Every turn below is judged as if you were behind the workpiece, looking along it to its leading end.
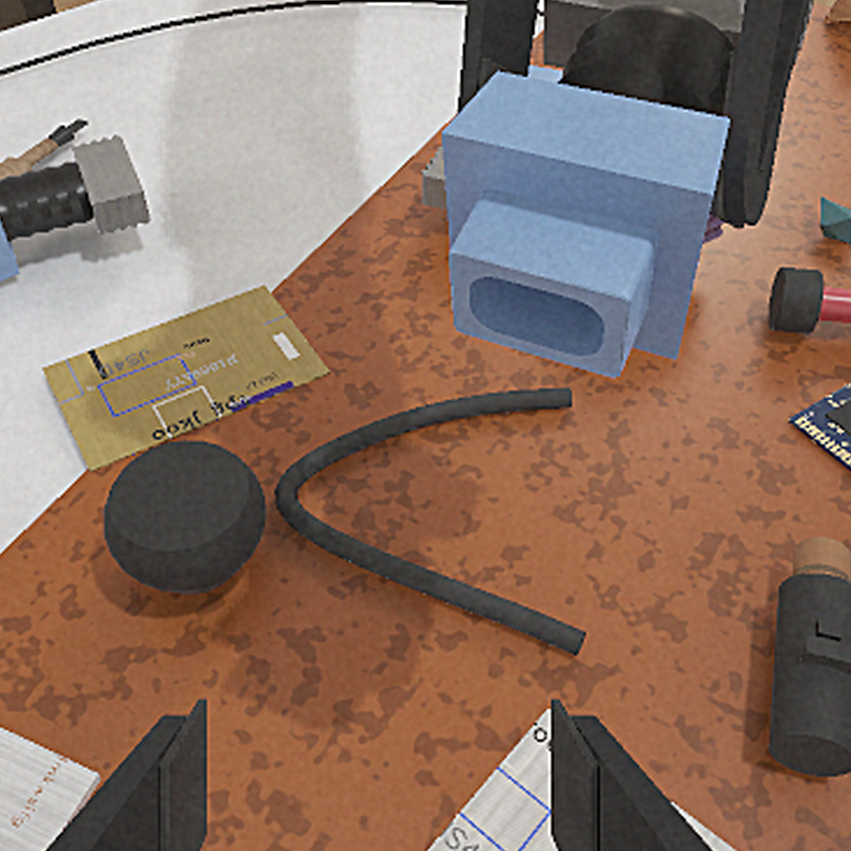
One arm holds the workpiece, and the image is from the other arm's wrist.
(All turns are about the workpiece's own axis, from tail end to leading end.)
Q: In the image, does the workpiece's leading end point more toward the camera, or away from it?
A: toward
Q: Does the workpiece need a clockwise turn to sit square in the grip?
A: yes
